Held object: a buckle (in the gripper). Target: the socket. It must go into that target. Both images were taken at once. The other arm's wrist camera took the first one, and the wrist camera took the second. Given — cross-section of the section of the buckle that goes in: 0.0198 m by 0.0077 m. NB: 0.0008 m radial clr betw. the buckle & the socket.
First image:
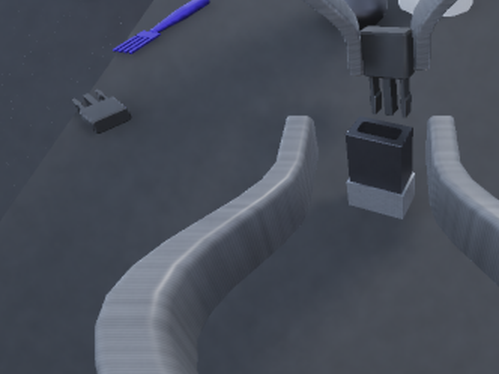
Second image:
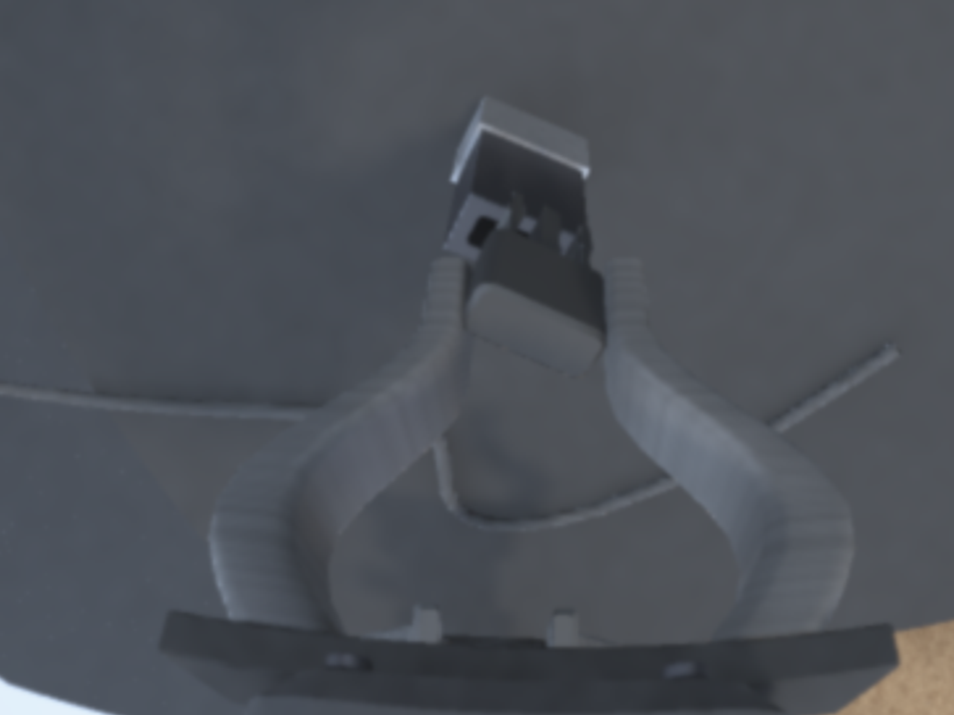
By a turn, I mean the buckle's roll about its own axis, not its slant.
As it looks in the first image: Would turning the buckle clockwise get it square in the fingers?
no
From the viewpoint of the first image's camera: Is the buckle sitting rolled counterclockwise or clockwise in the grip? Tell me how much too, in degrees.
clockwise, 28°
